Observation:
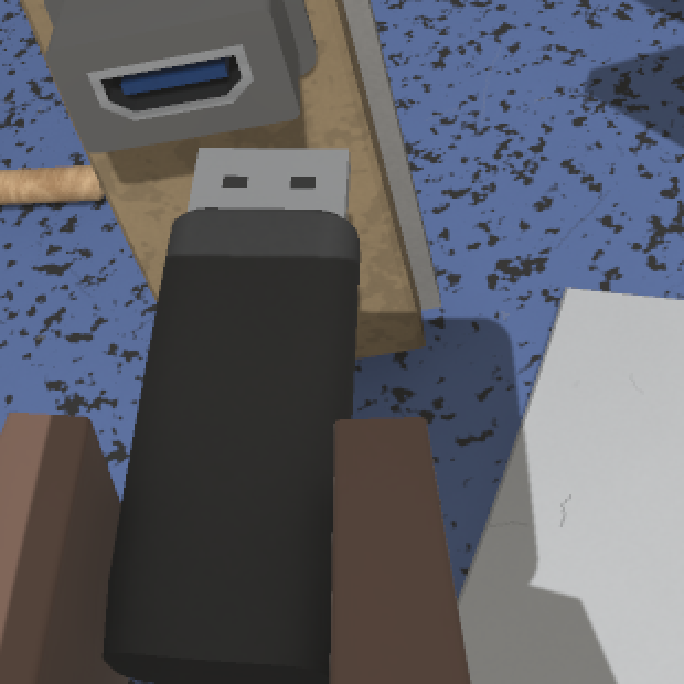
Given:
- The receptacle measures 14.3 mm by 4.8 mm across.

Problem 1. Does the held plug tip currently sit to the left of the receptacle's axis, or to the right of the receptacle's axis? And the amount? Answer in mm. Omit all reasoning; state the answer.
10.5 mm right
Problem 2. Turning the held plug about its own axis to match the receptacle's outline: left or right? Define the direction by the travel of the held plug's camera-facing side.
Left
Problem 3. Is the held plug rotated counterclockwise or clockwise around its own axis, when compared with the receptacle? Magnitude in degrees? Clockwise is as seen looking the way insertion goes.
8° clockwise
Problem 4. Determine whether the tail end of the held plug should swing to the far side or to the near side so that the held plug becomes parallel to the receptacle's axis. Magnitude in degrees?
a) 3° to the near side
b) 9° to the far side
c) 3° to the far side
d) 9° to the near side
d
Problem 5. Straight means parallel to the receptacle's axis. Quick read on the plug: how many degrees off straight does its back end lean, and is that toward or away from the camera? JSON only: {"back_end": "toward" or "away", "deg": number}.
{"back_end": "away", "deg": 9}
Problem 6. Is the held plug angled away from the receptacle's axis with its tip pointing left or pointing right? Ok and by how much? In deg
4° right
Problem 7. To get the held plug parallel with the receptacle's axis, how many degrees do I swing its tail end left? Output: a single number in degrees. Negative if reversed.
-4
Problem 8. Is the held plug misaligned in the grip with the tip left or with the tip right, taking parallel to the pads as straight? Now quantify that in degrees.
3° right
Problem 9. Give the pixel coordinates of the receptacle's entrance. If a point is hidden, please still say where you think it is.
(173, 85)
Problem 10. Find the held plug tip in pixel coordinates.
(276, 162)
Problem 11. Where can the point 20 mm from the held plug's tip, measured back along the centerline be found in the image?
(254, 344)
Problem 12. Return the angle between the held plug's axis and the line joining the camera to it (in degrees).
50
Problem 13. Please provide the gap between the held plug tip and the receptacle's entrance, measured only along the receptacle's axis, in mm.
11.4
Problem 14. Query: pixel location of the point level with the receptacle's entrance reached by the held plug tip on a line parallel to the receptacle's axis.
(276, 88)
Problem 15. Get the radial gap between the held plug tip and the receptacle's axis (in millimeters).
10.6
